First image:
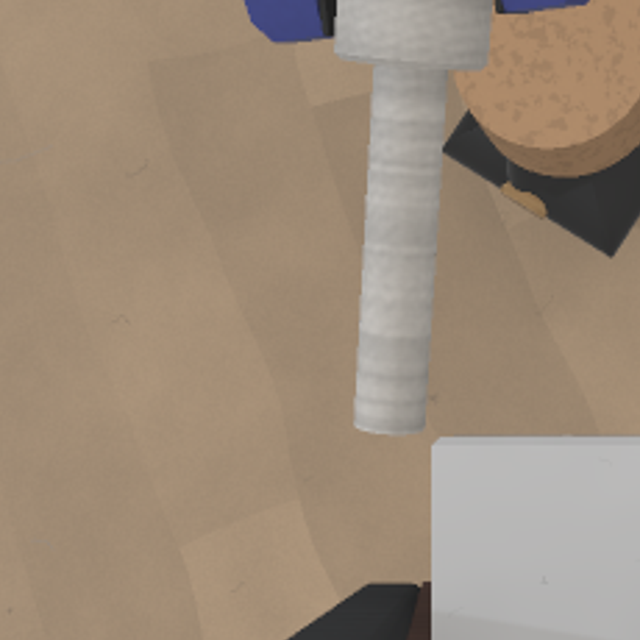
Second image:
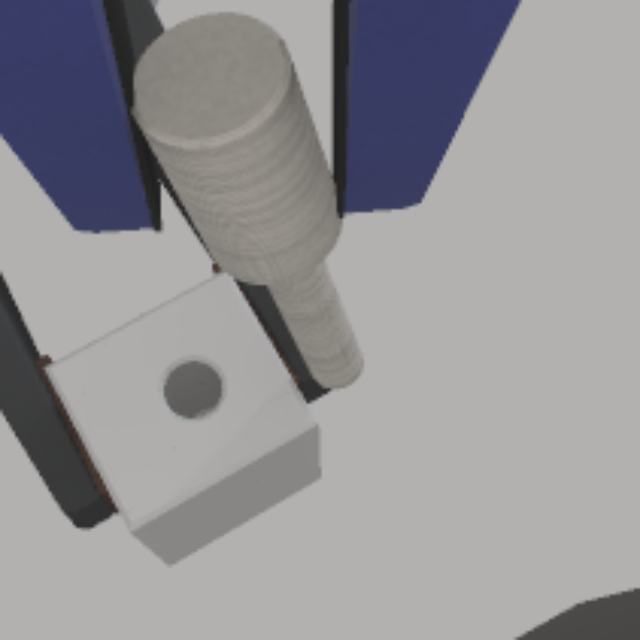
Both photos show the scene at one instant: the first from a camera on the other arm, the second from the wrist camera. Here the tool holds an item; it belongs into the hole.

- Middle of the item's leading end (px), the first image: (389, 426)
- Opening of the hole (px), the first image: (565, 436)
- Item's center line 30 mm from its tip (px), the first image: (410, 77)
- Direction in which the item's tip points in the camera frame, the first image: [-0.08, 0.97, 0.23]
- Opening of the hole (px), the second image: (192, 388)
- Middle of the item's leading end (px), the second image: (337, 364)
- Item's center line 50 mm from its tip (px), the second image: (220, 103)
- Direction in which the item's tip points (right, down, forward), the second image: [0.19, 0.48, 0.86]
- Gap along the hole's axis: 0.8 mm
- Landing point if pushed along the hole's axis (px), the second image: (337, 366)
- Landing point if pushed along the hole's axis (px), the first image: (389, 436)

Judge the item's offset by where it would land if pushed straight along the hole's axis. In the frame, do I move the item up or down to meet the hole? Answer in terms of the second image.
down

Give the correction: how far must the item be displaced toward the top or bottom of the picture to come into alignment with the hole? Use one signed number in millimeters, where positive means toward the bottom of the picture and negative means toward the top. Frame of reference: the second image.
+2.6 mm

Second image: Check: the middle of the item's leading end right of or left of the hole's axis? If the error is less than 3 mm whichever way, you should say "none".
Right

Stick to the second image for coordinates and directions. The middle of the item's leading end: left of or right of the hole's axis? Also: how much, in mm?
Right, 16.3 mm

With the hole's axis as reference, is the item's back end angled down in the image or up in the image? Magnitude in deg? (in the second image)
Up, 9°

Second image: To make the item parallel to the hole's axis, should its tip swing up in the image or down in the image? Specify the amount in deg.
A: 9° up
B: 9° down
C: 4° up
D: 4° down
A

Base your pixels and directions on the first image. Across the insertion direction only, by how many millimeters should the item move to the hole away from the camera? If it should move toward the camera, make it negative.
-6.9 mm

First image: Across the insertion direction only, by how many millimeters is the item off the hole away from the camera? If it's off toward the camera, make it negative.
+6.9 mm
